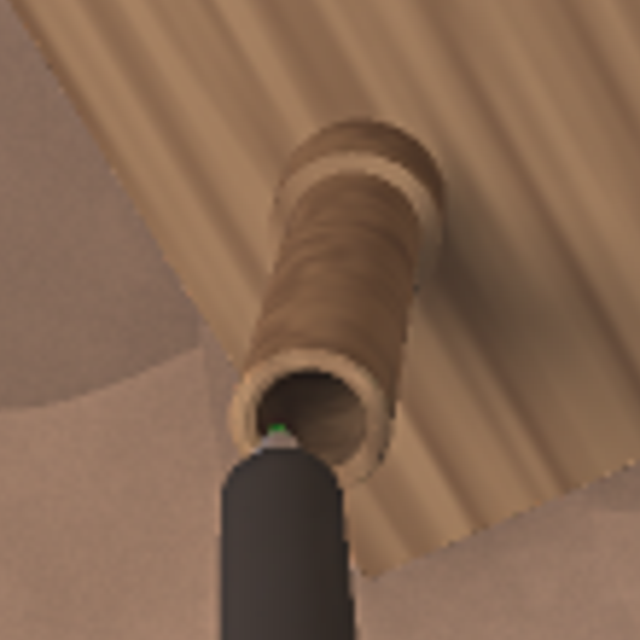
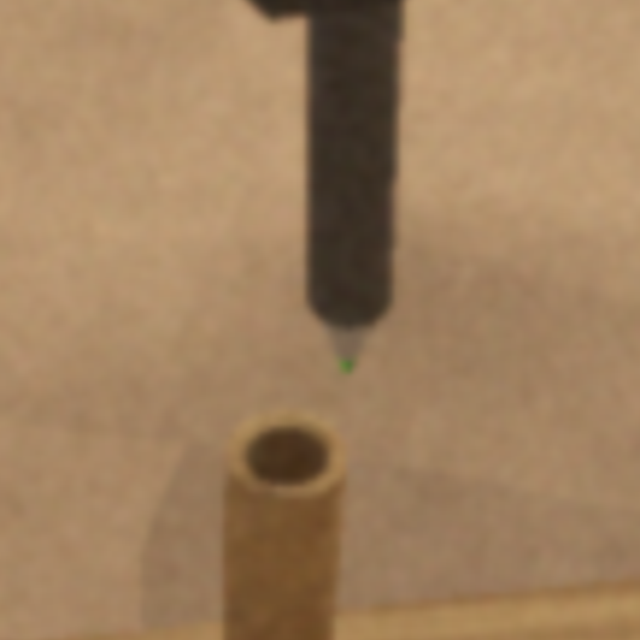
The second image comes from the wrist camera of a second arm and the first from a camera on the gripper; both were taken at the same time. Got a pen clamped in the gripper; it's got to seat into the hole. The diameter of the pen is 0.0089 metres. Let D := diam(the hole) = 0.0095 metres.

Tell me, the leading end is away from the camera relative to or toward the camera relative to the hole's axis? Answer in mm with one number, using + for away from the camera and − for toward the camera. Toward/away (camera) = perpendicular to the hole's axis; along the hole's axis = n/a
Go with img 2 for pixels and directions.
-1
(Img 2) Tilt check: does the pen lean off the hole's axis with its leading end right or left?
right
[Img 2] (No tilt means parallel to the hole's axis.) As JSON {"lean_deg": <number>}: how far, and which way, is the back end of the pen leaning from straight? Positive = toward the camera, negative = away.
{"lean_deg": 7}
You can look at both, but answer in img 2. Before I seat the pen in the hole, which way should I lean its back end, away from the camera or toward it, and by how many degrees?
Away from the camera, by 7 degrees.
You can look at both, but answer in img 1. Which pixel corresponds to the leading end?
(277, 430)
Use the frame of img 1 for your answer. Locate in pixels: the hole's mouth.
(310, 425)
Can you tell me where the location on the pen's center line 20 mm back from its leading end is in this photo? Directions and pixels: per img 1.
(284, 556)
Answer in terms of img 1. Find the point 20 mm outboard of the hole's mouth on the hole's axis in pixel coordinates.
(284, 540)
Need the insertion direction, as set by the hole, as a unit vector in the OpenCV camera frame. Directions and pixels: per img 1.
[0.15, -0.41, 0.90]
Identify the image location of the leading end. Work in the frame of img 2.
(347, 370)
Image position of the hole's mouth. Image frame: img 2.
(286, 451)
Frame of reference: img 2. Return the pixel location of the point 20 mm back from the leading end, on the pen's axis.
(350, 244)
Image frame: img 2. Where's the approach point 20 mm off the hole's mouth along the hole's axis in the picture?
(292, 318)
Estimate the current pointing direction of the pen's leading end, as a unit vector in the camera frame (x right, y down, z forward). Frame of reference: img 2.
[0.08, 0.63, 0.77]
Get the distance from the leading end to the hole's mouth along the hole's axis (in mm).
14 mm
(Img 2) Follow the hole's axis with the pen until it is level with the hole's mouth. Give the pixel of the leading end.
(341, 458)
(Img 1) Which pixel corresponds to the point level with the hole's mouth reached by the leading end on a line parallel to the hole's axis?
(296, 358)
